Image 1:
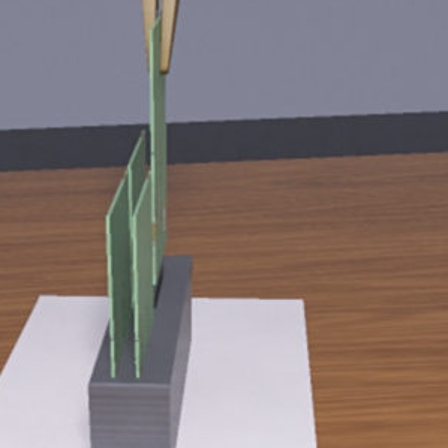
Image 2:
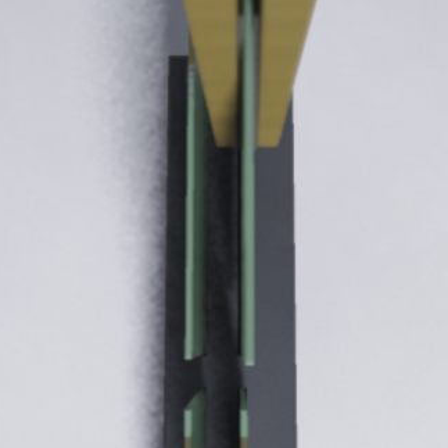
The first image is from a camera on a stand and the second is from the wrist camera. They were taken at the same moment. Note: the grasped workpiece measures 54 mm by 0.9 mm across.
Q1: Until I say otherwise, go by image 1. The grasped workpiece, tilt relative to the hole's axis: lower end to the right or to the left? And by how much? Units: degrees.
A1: 0°
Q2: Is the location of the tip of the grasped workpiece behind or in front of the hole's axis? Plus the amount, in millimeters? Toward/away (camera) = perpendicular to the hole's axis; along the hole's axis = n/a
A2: in front, 0.1 mm
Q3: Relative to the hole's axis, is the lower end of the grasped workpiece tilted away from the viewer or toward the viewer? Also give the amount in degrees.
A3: 0°
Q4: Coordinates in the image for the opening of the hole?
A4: (159, 282)
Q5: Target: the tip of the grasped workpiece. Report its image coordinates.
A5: (160, 261)
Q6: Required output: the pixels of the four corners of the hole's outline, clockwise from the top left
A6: (163, 260), (167, 260), (156, 307), (151, 307)
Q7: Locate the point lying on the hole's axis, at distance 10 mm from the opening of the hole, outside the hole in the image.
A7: (159, 257)
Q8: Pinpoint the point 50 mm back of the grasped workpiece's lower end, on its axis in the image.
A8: (158, 127)
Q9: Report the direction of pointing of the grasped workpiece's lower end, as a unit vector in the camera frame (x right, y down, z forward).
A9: [0.02, 0.86, 0.51]
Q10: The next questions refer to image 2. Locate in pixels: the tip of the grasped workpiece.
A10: (243, 211)
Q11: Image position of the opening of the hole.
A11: (242, 217)
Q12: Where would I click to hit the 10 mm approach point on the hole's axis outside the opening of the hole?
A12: (242, 210)
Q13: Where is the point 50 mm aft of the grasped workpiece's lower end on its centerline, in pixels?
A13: (245, 160)
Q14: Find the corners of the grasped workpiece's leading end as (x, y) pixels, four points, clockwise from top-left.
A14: (241, 83), (245, 83), (246, 346), (241, 346)
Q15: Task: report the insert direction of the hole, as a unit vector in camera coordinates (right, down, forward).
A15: [0.00, 0.18, 0.98]
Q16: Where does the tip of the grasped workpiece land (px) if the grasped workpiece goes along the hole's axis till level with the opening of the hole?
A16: (243, 217)
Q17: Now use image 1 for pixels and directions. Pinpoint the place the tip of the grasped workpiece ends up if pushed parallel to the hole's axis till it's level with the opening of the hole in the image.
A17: (160, 282)
